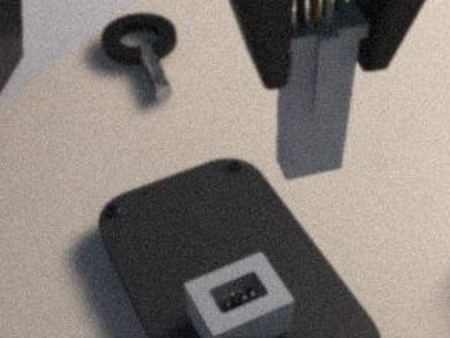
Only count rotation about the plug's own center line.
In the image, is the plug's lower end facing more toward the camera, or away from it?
Away
